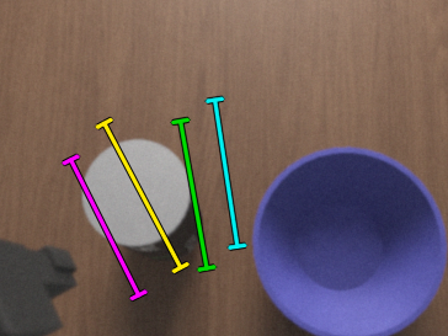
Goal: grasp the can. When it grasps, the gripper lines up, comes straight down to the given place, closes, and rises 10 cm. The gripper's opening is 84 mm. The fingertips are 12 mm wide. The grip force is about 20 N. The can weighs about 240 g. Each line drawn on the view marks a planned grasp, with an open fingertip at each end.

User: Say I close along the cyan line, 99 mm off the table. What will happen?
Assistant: The fingers miss it, and close on air.
